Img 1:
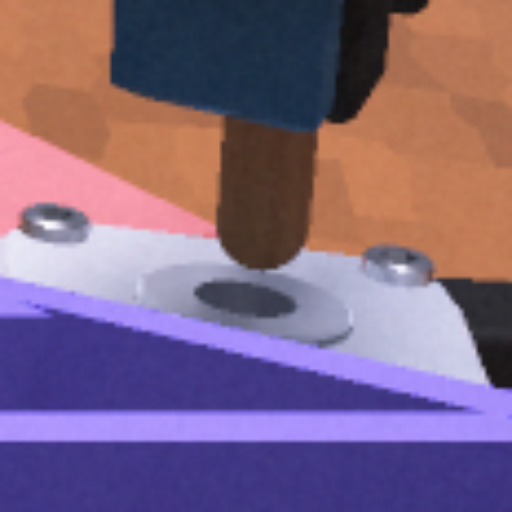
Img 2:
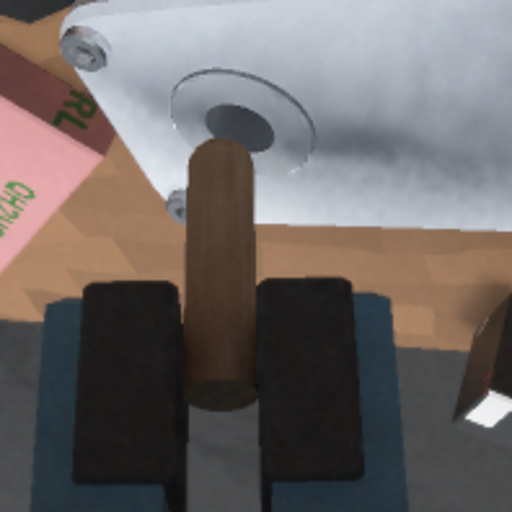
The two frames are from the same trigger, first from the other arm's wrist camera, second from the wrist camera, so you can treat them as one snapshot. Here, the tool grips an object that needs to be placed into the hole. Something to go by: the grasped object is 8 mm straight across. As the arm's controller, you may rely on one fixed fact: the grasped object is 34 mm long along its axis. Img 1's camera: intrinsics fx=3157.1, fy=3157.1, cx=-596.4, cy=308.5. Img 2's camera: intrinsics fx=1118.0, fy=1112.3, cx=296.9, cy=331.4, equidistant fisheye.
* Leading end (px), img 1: (259, 261)
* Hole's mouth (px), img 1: (245, 298)
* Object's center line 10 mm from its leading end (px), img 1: (267, 168)
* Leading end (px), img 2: (220, 144)
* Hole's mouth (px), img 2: (239, 129)
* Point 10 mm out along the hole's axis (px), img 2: (213, 191)
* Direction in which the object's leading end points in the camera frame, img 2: [-0.03, -0.88, 0.48]
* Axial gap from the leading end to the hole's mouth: 3.3 mm
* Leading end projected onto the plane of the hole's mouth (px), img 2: (229, 124)
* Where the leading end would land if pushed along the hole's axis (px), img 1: (253, 295)
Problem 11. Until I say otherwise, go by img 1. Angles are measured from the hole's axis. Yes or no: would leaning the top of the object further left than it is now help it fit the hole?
no
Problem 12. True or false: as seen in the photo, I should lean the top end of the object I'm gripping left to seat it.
False
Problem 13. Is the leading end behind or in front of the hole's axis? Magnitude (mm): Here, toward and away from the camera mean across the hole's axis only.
Behind, 1.2 mm
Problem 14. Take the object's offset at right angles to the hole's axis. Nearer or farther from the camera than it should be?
farther
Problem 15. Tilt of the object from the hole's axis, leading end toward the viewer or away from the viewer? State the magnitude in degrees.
Away, 18°
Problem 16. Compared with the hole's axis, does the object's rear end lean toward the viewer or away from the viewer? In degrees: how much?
Toward, 18°
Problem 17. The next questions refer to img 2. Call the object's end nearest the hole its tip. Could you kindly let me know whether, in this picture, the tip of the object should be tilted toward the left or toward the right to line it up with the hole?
The tip should be tilted toward the right.
